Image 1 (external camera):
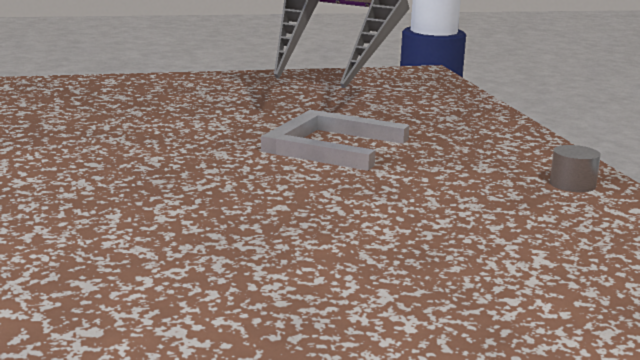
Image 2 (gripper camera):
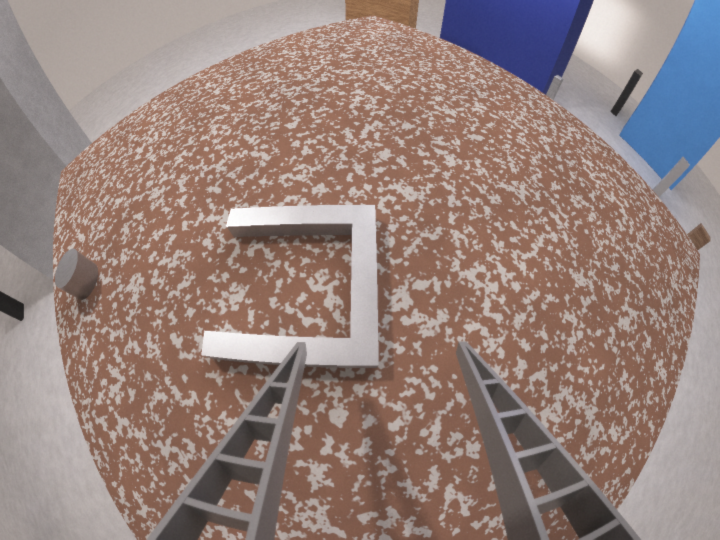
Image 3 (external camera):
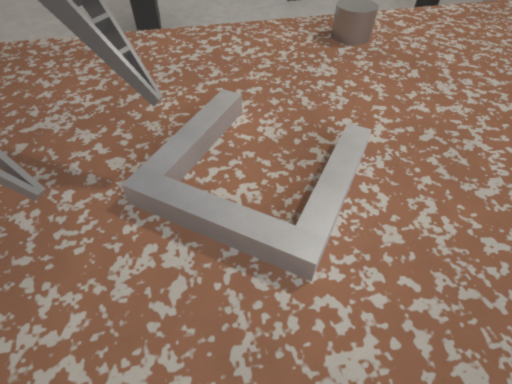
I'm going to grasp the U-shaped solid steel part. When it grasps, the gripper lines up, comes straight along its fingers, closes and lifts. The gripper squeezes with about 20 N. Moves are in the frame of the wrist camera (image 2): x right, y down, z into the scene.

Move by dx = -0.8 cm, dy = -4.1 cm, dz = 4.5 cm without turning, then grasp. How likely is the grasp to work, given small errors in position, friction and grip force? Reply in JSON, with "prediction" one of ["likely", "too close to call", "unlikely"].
{"prediction": "unlikely"}

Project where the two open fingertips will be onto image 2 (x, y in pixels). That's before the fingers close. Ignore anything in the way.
(306, 259) and (421, 260)

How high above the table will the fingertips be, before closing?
2.1 cm
